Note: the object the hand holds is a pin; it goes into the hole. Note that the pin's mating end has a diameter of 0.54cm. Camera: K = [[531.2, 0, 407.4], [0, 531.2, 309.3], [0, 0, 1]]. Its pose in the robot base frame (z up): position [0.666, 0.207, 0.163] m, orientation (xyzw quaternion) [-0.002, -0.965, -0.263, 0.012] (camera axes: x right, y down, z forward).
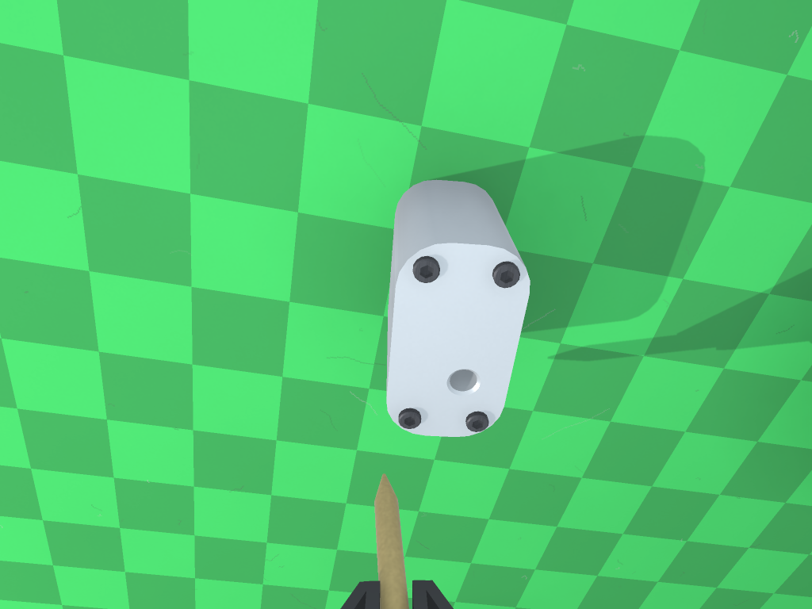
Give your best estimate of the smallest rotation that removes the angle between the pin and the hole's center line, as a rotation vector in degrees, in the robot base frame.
[-1, 4, 0]
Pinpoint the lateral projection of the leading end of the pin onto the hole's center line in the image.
(463, 383)
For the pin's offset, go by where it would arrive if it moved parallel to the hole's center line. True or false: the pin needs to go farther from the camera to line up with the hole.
False
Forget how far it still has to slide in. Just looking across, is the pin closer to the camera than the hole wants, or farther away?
farther away
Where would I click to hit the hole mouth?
(463, 382)
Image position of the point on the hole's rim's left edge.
(450, 383)
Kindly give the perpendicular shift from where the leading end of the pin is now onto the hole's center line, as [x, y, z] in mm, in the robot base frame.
[-17.7, -27.6, 0.0]
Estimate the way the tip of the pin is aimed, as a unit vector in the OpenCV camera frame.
[-0.10, -0.48, 0.87]
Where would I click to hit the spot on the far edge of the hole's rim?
(463, 393)
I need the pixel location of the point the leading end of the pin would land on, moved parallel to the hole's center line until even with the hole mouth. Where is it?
(384, 474)
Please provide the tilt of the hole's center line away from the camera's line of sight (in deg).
39
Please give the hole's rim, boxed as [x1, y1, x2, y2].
[450, 371, 477, 393]
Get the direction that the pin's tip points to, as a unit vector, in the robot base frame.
[0.07, 0.02, -1.00]
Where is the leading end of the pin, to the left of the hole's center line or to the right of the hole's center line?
left
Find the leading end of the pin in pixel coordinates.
(384, 474)
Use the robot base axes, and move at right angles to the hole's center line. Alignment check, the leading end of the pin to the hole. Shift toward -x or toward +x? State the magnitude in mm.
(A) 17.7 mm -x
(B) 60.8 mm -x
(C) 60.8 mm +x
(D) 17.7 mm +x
A
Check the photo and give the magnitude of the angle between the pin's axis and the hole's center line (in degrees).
4
